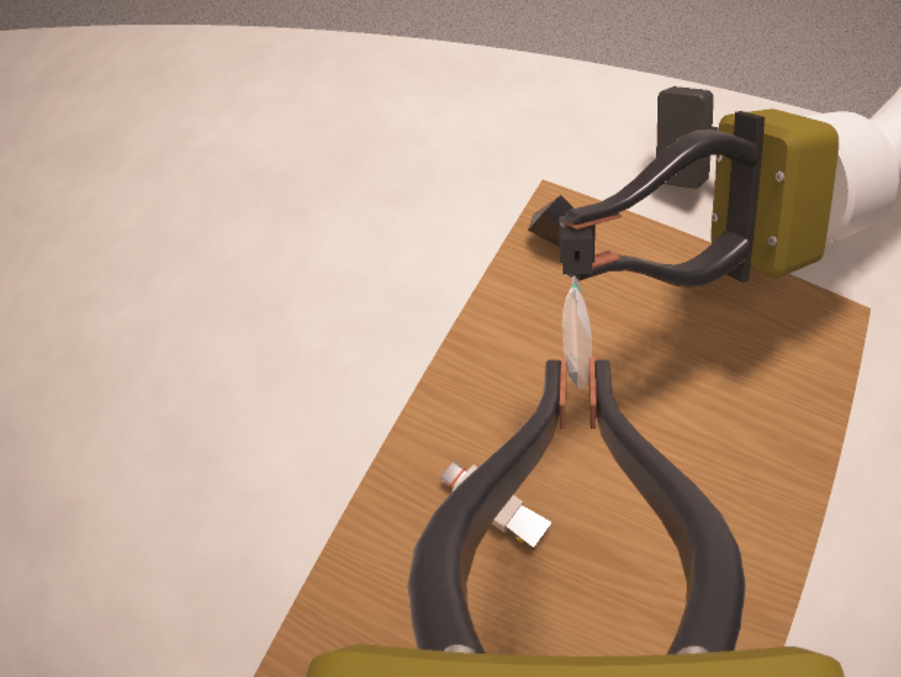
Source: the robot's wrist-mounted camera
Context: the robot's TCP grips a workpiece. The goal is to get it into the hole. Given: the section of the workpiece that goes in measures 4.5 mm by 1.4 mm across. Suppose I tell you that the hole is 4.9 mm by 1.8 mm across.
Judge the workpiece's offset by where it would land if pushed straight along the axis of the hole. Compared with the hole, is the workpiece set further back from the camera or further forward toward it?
Further forward

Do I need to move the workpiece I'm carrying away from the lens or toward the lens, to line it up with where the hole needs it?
I need to move it away from the lens.

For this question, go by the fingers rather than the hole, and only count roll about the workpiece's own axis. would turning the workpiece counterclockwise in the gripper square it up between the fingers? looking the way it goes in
no

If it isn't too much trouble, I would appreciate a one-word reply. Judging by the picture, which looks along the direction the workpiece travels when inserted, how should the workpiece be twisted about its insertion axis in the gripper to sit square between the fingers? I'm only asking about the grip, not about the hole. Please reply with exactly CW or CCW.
CW

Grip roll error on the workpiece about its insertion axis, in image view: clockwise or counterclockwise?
counterclockwise

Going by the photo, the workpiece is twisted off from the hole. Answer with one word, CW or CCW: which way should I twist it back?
CW

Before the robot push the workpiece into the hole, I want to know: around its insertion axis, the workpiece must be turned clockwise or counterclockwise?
Clockwise

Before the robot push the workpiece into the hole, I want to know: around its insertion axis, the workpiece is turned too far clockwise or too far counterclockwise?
Too far counterclockwise
